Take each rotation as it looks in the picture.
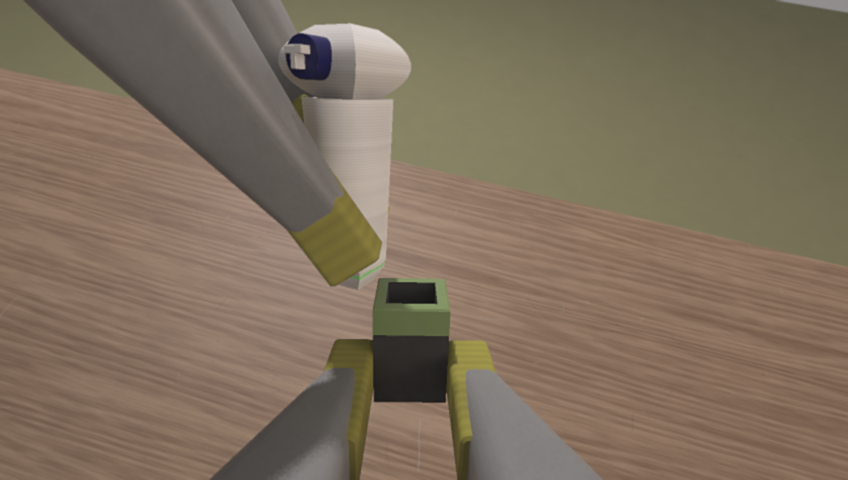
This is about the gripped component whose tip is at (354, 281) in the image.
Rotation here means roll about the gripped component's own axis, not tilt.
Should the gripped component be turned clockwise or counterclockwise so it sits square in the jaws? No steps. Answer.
counterclockwise
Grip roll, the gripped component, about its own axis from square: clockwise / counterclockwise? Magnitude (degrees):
clockwise, 28°
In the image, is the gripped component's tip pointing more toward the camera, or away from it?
away
